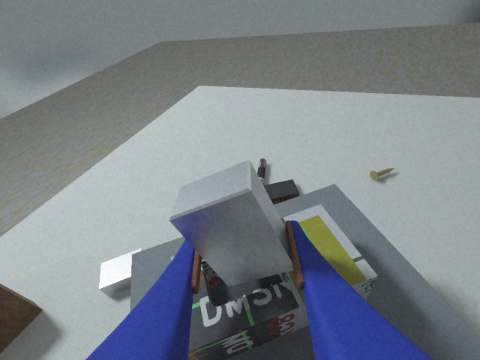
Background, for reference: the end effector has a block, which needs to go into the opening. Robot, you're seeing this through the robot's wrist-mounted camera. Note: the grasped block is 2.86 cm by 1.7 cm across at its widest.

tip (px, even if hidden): (260, 261)
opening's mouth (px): (242, 270)
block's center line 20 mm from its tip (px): (240, 231)
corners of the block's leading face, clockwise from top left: (232, 254), (288, 237), (294, 269), (231, 285)
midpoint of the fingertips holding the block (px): (244, 226)
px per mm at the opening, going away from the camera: 2.1
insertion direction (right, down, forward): [0.16, 0.72, 0.67]
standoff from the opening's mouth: 4.8 mm
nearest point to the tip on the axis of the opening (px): (240, 264)
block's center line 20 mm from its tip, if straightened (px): (255, 233)
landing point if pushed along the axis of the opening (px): (261, 266)
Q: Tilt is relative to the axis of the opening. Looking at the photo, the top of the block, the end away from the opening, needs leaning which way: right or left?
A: right
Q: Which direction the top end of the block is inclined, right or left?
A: It is inclined to the left.
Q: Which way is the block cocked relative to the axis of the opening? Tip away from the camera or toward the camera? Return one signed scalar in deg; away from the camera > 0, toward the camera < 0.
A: -9.2
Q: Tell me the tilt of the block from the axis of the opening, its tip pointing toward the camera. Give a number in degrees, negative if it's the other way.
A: 9.2
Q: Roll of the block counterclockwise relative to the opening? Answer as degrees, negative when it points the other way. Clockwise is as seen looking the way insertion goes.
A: -16.0
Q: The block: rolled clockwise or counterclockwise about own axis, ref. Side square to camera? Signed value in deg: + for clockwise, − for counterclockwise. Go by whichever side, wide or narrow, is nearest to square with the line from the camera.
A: 25.4
